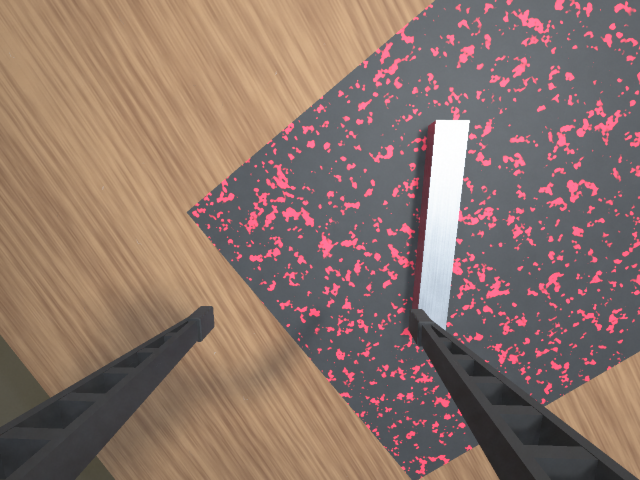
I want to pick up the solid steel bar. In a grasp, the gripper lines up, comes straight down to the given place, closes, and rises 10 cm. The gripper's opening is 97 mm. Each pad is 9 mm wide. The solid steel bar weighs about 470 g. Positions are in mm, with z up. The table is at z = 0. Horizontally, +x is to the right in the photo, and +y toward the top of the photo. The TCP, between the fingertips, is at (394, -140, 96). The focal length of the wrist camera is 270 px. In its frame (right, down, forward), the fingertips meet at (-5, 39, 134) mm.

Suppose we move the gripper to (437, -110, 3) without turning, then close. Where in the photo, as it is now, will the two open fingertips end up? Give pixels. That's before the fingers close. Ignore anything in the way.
(312, 232) and (432, 233)

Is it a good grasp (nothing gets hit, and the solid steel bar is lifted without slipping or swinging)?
No.
